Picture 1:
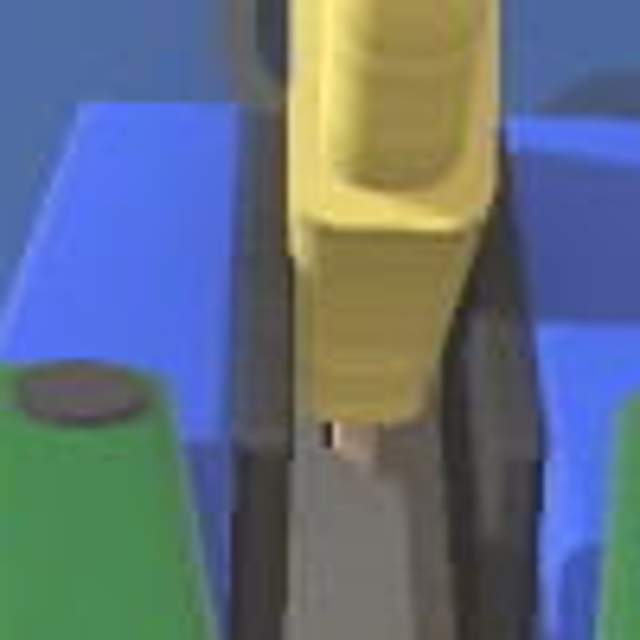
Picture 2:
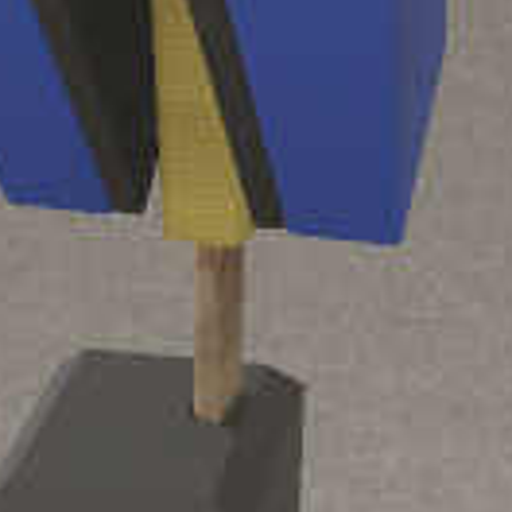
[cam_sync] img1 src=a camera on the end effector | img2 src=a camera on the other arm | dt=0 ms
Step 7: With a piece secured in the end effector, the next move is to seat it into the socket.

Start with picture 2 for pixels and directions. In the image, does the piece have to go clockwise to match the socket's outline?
No.
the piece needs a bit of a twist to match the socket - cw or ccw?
ccw
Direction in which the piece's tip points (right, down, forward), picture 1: [-0.02, 0.32, 0.95]
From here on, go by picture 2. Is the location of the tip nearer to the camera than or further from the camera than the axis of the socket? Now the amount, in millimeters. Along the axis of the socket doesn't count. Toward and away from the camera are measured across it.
Nearer, 1 mm
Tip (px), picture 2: (216, 404)
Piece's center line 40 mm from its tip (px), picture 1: (390, 103)
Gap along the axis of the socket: 0 mm
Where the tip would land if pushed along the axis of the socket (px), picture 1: (354, 411)
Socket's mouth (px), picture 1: (344, 400)
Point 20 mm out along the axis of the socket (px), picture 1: (362, 248)
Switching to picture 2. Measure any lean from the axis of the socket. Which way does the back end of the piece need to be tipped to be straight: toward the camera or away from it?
The back end needs to be tipped away from the camera.
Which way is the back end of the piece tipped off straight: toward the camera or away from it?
The back end is tipped toward the camera.
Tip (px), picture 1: (354, 409)
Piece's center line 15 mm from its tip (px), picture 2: (219, 177)
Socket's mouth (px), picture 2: (211, 403)
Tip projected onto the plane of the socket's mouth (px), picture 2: (216, 407)
